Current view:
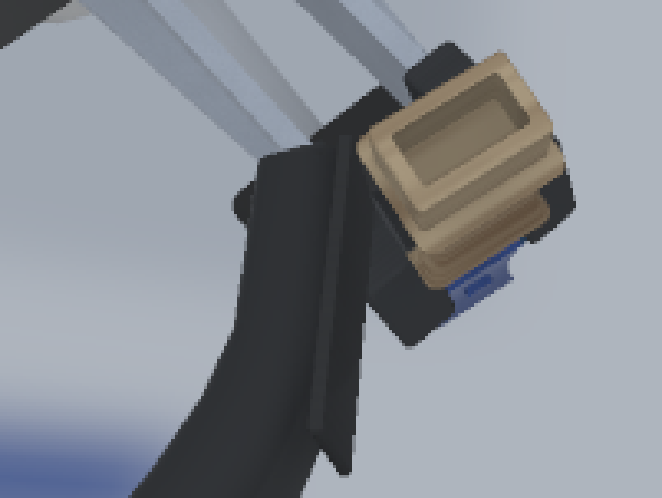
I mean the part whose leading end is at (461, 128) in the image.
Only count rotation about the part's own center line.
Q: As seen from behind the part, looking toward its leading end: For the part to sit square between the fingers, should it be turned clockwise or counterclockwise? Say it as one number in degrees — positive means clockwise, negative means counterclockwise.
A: +7
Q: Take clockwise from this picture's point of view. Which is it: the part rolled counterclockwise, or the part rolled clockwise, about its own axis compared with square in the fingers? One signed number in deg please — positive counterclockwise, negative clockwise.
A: -7
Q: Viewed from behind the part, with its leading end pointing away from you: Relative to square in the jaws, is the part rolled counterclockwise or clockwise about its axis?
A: Counterclockwise
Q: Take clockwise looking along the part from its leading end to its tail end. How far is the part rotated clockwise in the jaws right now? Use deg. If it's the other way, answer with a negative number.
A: +7
